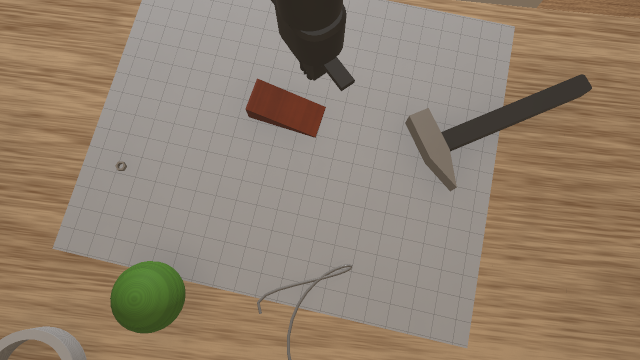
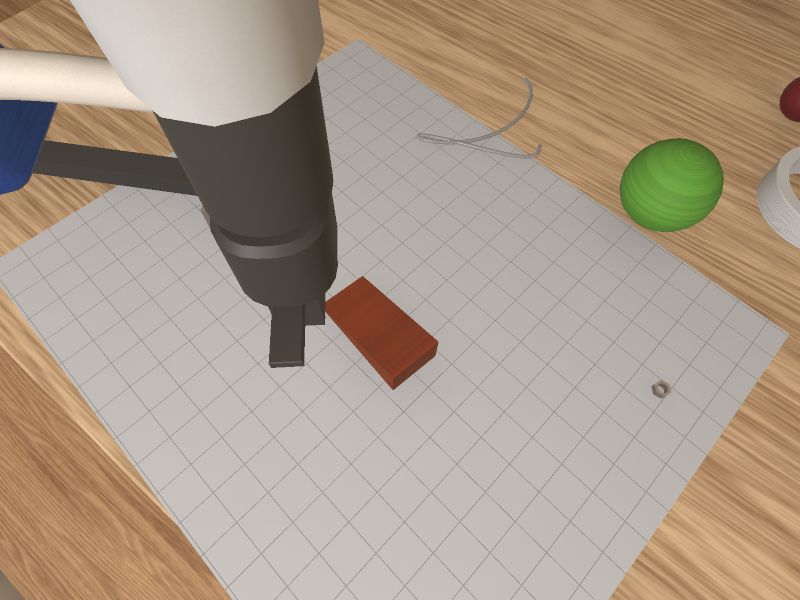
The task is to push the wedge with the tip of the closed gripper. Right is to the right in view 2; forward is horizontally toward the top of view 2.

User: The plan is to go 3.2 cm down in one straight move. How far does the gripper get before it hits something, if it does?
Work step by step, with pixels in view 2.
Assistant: Path of the gripper's tip: [308, 309] to [315, 331]
Height above the table: 5.1 cm to 1.9 cm
Nothing is in the way.
Answer: All the way
